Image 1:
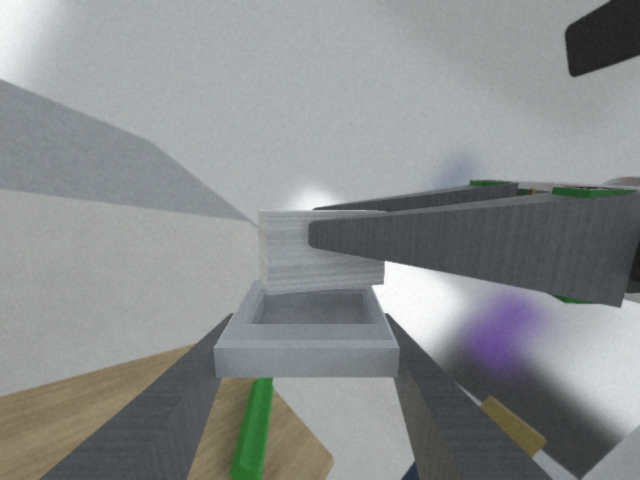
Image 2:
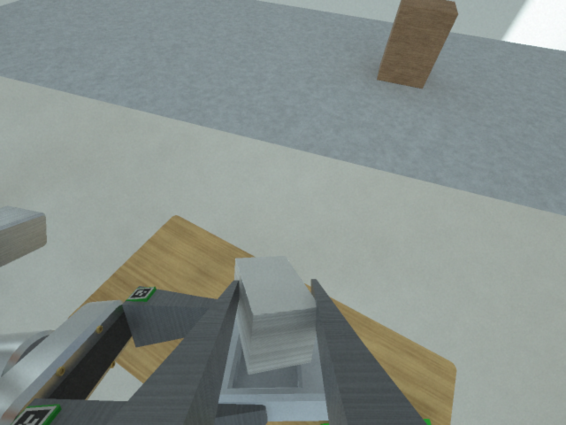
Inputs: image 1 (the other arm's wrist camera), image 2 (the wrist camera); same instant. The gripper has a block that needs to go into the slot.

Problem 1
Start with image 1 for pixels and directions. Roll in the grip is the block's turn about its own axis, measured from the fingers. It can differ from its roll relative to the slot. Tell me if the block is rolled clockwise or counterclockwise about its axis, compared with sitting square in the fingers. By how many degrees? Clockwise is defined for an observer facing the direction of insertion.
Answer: 17.9° counterclockwise
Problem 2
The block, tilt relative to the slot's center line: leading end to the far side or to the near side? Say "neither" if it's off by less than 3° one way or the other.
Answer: near side
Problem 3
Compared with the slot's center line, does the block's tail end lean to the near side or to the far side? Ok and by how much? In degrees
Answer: 6.8° to the far side
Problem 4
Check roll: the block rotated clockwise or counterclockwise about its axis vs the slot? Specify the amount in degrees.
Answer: 17.9° counterclockwise
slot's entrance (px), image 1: (312, 304)
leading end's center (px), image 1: (318, 280)
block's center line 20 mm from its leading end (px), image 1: (318, 241)
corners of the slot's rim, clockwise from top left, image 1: (263, 290), (363, 290), (374, 321), (249, 321)
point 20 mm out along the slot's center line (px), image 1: (312, 267)
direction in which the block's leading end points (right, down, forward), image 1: [0.00, 0.99, 0.12]
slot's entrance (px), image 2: (267, 343)
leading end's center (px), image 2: (267, 330)
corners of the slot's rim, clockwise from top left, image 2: (245, 314), (294, 313), (298, 384), (231, 385)
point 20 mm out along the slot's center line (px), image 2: (266, 316)
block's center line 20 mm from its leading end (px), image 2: (270, 301)
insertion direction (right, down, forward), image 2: [0.01, 0.96, 0.29]
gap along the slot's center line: 13 mm
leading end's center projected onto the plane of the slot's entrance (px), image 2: (267, 347)
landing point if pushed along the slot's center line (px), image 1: (318, 304)
